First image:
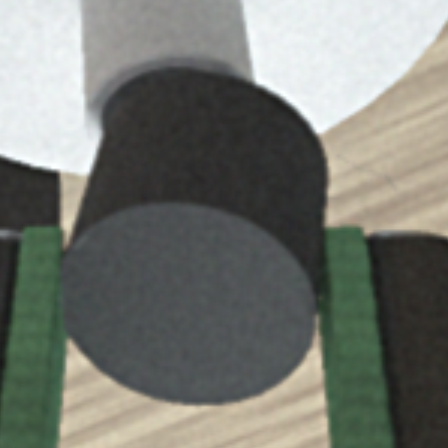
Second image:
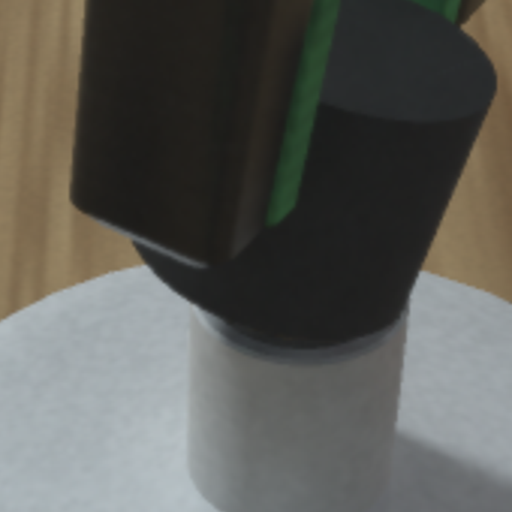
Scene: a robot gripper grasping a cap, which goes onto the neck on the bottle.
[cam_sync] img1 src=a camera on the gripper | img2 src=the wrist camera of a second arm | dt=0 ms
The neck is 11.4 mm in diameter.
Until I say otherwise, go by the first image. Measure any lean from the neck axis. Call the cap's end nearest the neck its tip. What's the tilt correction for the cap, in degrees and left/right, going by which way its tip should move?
12° left
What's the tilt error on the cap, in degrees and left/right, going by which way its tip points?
12° right
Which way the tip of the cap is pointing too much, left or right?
It points too much to the right.
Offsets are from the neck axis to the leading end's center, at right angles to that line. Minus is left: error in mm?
2.2 mm
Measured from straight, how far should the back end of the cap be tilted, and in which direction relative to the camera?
12°, away from the camera
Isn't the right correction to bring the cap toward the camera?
Yes
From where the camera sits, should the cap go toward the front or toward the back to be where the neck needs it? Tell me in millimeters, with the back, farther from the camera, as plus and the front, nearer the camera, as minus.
-1.1 mm
